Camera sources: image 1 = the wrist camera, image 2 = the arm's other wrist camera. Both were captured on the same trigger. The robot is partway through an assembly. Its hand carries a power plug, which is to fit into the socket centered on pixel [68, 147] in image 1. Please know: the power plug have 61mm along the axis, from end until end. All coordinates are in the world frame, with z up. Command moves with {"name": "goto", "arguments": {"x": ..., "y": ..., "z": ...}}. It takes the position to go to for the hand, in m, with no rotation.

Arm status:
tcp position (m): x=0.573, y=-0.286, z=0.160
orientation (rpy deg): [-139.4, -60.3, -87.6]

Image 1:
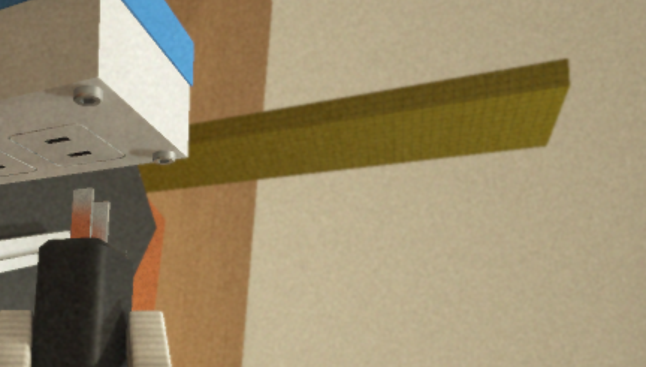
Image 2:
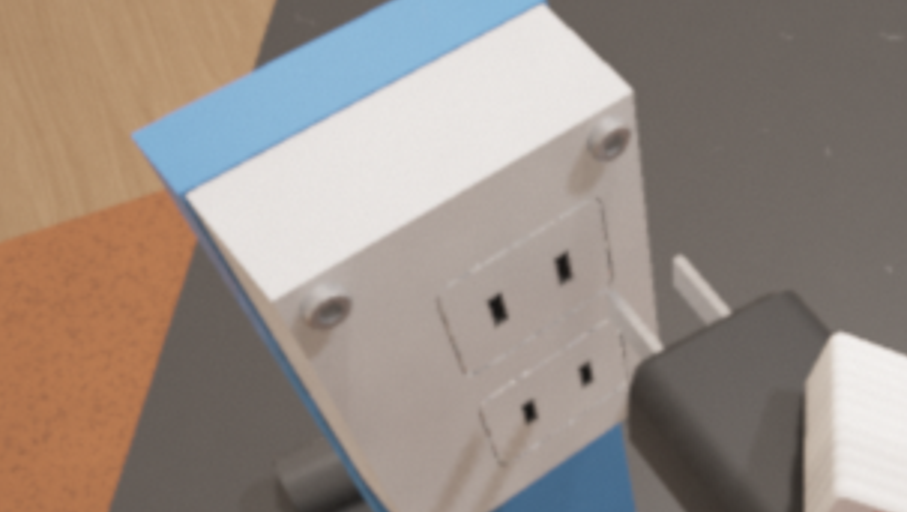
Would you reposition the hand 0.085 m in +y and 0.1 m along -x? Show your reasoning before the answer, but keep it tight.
Now at x=0.573, y=-0.286, z=0.160
Move by x=-0.100, y=0.085, z=0.000
x: 0.573 - 0.100 = 0.473
y: -0.286 + 0.085 = -0.201
z: 0.160 + 0.000 = 0.160
=> {"name": "goto", "arguments": {"x": 0.473, "y": -0.201, "z": 0.160}}
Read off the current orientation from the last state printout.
[-139.4, -60.3, -87.6]
